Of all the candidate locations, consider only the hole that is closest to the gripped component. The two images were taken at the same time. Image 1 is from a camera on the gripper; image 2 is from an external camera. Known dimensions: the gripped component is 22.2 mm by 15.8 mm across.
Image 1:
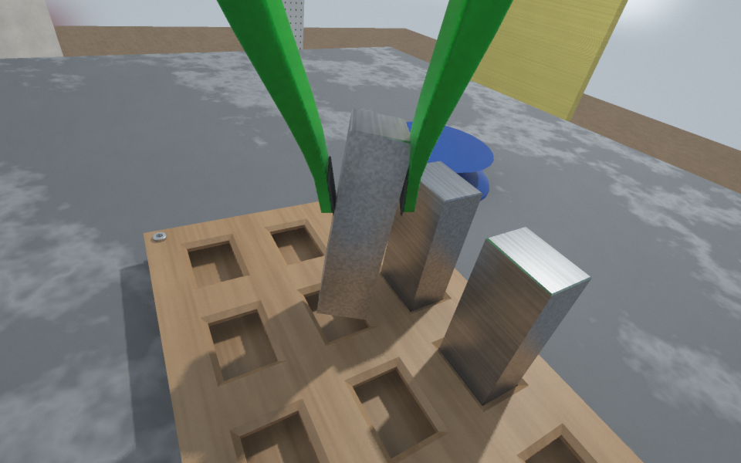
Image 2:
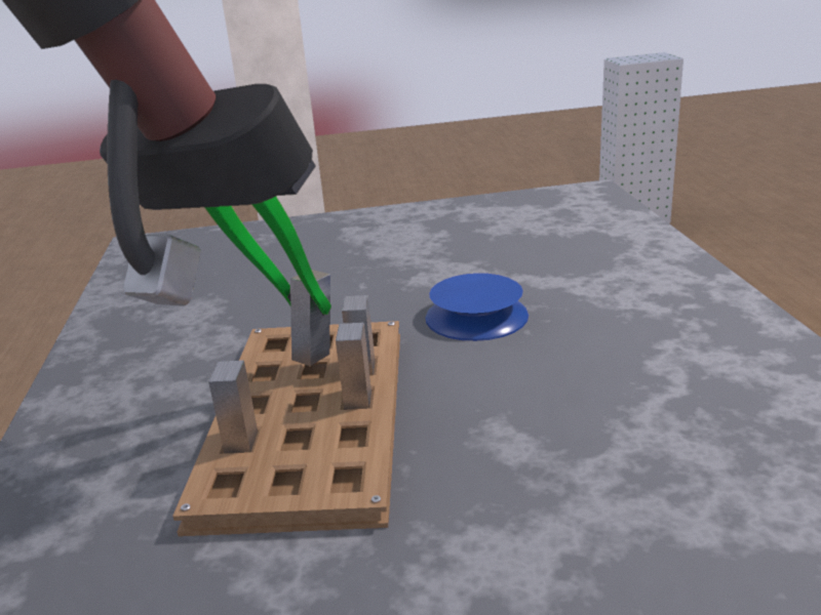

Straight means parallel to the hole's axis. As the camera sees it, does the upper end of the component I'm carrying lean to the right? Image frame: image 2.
Yes
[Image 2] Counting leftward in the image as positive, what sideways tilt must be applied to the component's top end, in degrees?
7°
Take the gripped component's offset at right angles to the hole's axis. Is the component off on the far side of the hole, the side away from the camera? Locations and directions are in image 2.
No
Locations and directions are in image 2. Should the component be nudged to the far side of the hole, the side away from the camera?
Yes
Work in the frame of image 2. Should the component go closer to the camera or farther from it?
Farther
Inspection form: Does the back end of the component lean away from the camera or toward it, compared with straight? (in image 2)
The back end leans 3° away from the camera.
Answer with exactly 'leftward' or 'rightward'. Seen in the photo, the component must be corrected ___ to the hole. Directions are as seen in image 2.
rightward
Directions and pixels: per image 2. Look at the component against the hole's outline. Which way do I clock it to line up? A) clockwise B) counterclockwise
B
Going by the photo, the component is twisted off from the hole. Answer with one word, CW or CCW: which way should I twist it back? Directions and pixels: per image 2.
CCW
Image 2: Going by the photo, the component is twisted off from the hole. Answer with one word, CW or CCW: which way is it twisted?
CW
